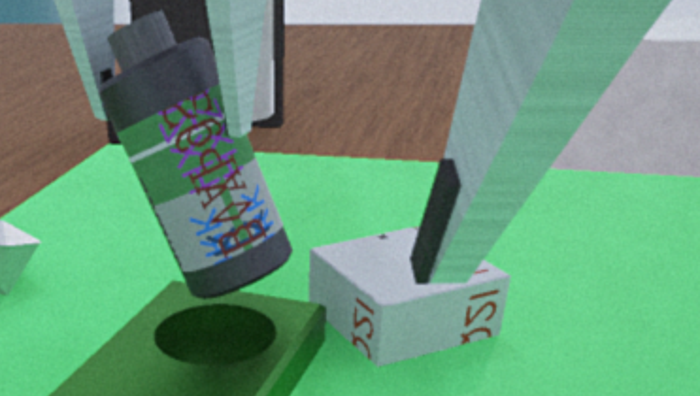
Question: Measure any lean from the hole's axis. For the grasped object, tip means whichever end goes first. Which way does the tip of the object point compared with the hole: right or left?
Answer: Right
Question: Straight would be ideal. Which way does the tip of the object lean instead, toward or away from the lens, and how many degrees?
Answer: Toward the lens, 13°
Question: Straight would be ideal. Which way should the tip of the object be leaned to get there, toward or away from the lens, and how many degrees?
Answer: Away from the lens, 13°
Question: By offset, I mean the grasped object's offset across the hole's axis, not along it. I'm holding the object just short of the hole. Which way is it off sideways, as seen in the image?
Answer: Right.
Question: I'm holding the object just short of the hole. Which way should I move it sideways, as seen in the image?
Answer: Left.
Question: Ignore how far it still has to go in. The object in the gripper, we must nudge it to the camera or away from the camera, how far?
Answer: To the camera, 17.5 mm.
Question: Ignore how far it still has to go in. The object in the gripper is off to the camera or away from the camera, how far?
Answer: Away from the camera, 17.5 mm.
